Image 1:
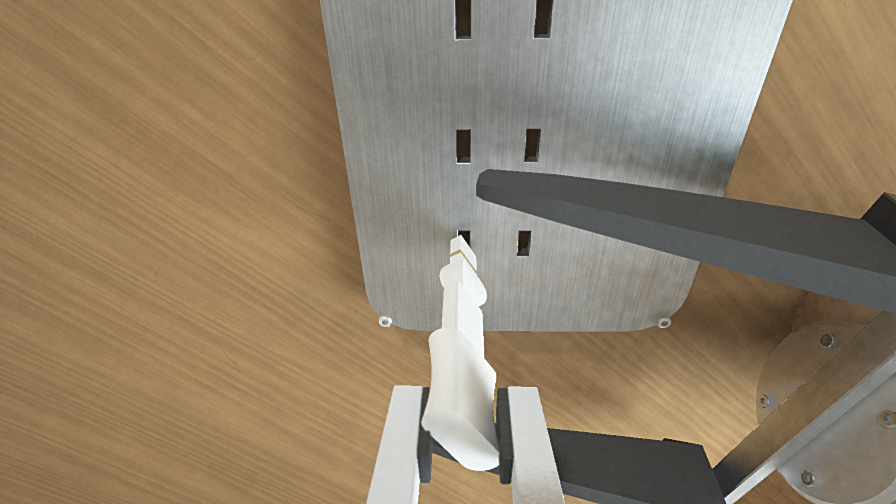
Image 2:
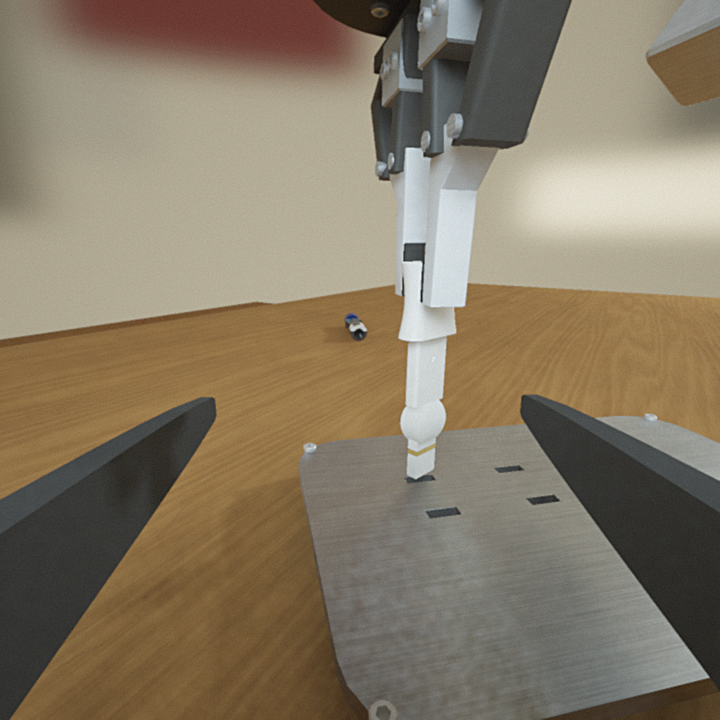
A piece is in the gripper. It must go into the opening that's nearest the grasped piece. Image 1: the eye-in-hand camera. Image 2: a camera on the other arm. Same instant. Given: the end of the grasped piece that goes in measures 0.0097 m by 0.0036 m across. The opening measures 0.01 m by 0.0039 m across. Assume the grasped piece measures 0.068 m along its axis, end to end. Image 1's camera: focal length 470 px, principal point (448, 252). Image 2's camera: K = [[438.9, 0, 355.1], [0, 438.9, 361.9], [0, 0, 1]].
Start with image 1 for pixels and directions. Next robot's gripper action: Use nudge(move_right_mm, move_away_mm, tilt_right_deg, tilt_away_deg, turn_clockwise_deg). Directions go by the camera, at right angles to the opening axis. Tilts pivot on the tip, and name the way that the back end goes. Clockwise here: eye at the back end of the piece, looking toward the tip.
nudge(0.1, 0.1, 0, 0, 31)
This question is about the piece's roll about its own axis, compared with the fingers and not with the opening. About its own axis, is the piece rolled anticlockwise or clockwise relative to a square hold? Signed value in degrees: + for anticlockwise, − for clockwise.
31
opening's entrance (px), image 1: (463, 243)
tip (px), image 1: (463, 247)
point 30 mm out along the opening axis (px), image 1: (463, 305)
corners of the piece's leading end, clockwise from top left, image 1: (451, 239), (460, 235), (475, 255), (466, 260)
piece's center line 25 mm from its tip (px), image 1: (463, 299)
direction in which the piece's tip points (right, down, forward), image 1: [0.03, -0.57, 0.82]
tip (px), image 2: (420, 472)
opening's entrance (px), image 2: (419, 478)
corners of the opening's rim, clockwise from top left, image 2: (403, 477), (431, 474), (436, 480), (407, 483)
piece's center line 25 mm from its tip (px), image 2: (424, 401)
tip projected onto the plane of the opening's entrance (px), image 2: (420, 478)
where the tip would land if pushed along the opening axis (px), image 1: (463, 243)
